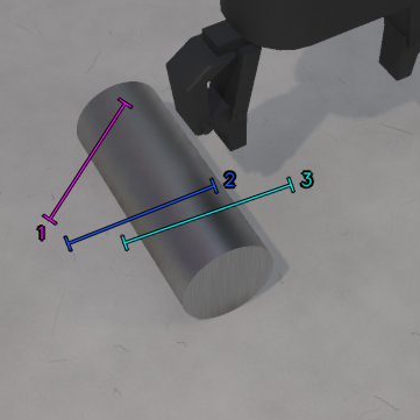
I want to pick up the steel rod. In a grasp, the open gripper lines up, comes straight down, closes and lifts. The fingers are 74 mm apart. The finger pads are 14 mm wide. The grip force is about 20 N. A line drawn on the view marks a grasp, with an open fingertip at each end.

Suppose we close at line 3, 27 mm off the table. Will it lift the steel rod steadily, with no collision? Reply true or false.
false
